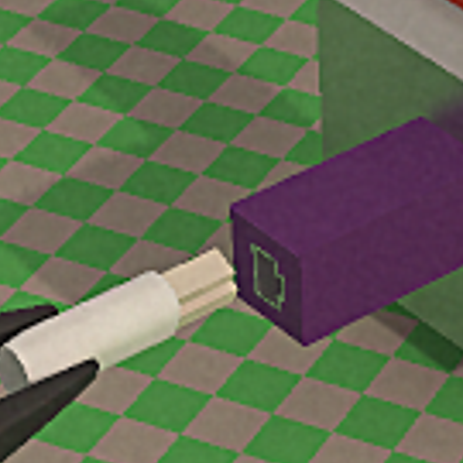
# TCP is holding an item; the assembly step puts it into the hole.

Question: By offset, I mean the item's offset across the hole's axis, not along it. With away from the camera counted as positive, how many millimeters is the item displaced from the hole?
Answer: -5 mm

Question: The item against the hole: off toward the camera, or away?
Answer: toward the camera

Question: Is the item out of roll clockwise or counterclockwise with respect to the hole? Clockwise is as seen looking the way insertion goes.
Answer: clockwise
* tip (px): (220, 274)
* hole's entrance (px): (266, 277)
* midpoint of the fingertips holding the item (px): (76, 338)
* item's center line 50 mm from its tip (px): (18, 372)
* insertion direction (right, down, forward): [0.71, -0.45, 0.55]

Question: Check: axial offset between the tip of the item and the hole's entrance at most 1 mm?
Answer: no
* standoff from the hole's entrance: 12 mm
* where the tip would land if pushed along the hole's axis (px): (265, 253)
